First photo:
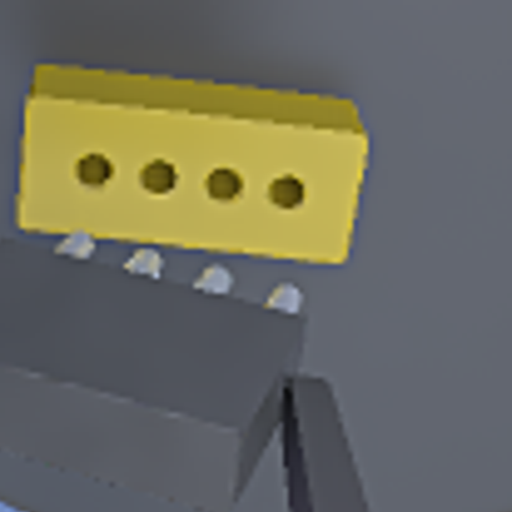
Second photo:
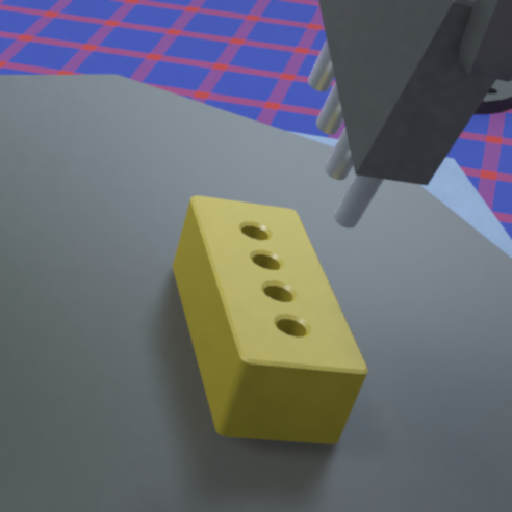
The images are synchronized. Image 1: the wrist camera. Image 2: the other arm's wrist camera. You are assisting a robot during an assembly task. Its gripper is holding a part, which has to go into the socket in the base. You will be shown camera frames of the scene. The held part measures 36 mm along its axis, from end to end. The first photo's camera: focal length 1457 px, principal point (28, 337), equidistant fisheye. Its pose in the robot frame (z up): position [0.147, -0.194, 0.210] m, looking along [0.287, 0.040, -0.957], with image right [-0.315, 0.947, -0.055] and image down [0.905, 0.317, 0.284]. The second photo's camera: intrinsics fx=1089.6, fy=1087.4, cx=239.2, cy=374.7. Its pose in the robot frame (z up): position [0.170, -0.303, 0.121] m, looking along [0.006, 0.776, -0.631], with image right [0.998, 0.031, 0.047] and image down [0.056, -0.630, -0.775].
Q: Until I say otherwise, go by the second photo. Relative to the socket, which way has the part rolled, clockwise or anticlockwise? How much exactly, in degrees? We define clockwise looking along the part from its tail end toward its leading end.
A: 0.0 degrees
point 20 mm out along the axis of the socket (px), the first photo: (195, 254)
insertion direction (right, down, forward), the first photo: [0.07, -0.49, 0.87]
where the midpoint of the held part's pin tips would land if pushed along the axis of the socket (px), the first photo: (178, 193)
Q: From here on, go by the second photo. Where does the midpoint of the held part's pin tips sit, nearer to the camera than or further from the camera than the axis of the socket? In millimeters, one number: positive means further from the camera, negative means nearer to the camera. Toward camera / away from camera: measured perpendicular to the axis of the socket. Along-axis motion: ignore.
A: -0.6
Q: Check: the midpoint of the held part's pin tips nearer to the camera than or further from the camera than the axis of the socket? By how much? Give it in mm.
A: nearer, 0.6 mm
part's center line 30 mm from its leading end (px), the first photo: (84, 393)
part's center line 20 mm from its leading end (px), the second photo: (395, 27)
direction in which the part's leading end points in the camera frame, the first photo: [0.39, -0.42, 0.82]
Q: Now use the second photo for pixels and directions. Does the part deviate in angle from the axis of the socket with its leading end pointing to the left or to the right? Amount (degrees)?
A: left, 6.7 degrees
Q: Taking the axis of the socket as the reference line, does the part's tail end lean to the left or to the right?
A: right
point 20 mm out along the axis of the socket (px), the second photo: (315, 149)
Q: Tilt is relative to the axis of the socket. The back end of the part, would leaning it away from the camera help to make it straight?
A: Yes
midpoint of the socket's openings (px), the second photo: (273, 275)
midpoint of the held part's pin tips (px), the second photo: (331, 147)
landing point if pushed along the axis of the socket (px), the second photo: (285, 281)
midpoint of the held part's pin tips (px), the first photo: (182, 270)
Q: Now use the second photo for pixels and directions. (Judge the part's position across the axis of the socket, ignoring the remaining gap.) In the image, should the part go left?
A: Yes
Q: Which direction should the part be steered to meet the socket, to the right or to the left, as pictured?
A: It should be steered to the left.
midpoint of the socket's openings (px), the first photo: (191, 183)
